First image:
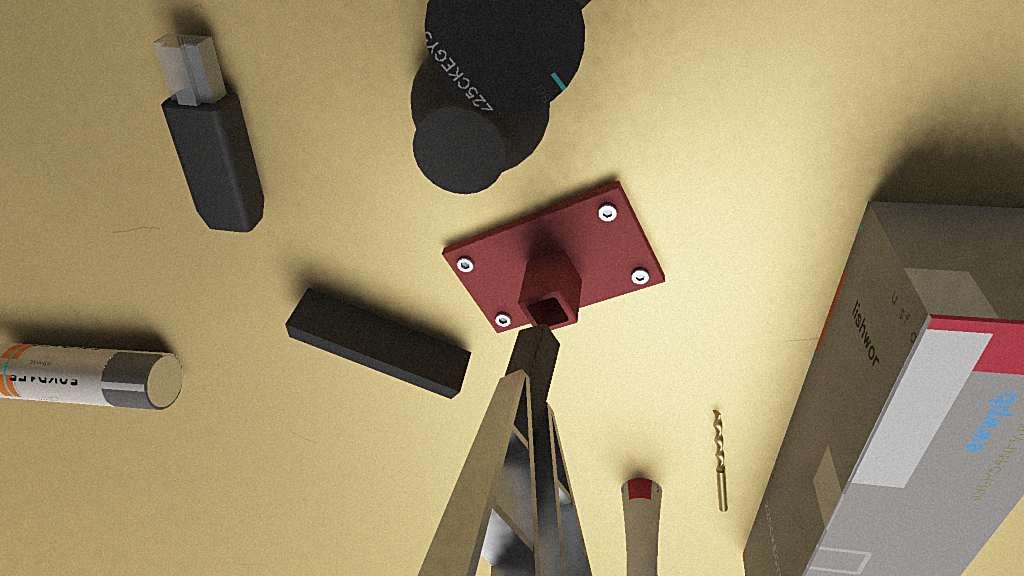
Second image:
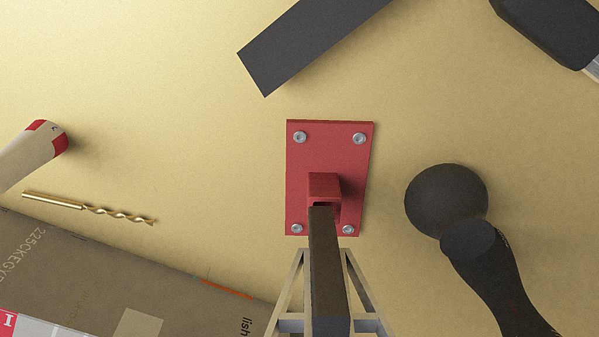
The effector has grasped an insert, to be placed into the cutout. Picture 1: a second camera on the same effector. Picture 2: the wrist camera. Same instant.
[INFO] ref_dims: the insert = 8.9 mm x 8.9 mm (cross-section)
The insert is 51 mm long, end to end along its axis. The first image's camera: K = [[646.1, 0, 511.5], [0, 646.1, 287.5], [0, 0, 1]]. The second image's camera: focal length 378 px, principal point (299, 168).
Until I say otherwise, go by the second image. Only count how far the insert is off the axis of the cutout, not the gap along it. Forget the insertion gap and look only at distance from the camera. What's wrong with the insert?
Too close to the camera.
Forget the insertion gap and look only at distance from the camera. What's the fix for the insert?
Move it away from the camera.
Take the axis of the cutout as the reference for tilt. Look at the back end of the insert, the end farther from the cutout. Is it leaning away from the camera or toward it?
Toward it
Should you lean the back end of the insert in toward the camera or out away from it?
away
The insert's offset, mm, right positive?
-1.8 mm
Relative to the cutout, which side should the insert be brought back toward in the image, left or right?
Right
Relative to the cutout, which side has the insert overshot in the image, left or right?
Left
